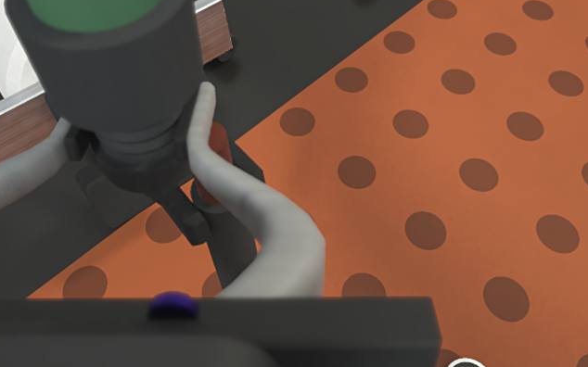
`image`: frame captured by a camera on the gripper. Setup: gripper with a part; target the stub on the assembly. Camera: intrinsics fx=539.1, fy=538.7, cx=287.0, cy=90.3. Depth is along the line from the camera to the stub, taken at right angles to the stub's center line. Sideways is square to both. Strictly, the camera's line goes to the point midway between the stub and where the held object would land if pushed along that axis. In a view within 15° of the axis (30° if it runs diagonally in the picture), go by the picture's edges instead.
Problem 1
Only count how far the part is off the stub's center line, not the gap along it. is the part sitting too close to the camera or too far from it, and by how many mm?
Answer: too close to the camera, 4.2 mm

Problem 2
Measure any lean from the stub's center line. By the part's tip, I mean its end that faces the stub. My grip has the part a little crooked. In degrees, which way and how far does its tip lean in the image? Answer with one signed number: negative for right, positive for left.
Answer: 3°

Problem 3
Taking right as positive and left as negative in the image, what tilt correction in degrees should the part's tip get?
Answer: 3°

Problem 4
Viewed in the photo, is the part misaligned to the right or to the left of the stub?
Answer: Left

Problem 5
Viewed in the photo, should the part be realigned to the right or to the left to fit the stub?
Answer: Right

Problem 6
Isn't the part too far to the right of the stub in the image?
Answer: No
